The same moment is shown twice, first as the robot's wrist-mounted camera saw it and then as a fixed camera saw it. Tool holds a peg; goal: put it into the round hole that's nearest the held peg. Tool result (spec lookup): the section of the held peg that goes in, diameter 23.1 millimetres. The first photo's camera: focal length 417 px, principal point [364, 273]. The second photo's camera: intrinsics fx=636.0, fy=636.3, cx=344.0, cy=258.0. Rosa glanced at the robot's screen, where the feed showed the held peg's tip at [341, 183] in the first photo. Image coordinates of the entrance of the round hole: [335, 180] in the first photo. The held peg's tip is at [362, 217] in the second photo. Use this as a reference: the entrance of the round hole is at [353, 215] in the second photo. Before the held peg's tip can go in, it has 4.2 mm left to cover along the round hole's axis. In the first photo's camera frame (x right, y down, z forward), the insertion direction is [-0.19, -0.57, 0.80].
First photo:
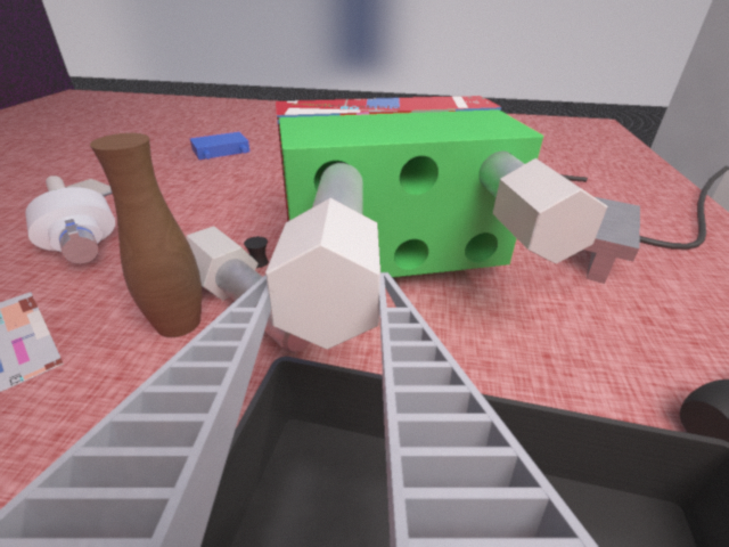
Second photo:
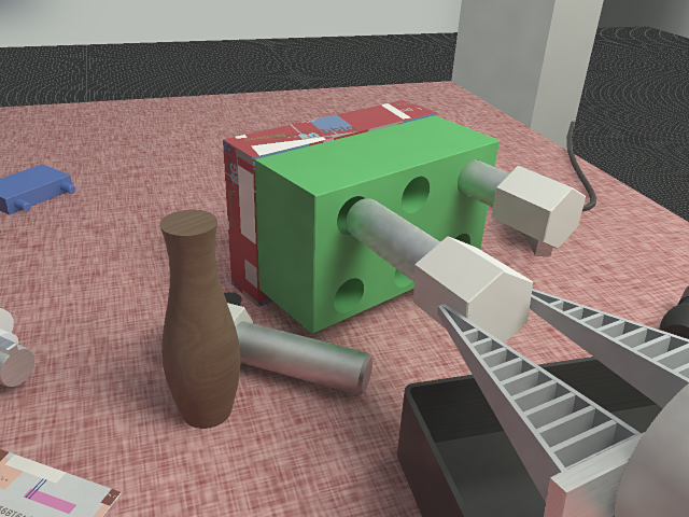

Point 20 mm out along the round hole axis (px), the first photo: [340, 195]
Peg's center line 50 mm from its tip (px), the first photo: [336, 218]
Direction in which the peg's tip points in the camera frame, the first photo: [0.00, -0.50, 0.87]
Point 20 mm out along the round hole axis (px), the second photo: [377, 229]
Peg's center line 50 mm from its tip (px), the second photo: [411, 251]
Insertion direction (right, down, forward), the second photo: [-0.63, -0.42, 0.66]
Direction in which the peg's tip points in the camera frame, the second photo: [-0.46, -0.39, 0.79]
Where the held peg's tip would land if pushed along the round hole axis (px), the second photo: [357, 214]
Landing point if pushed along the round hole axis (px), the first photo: [340, 180]
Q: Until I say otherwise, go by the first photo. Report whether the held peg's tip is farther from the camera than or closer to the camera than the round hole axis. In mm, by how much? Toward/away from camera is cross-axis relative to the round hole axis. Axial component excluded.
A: Farther, 0.9 mm
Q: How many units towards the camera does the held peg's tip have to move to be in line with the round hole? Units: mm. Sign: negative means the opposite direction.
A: 0.9
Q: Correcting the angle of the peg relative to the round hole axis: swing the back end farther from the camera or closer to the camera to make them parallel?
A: Farther
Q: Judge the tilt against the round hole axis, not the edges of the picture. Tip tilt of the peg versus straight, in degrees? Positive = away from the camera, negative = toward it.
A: +9°
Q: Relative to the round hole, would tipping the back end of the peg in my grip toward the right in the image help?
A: Yes
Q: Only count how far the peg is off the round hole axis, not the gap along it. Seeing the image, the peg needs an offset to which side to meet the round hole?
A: The left
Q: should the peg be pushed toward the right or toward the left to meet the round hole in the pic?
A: toward the left
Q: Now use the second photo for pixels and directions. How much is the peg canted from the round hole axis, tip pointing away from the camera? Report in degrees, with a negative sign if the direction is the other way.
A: 12
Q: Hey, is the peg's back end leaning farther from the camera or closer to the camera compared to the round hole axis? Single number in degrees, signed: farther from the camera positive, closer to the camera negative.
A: -12
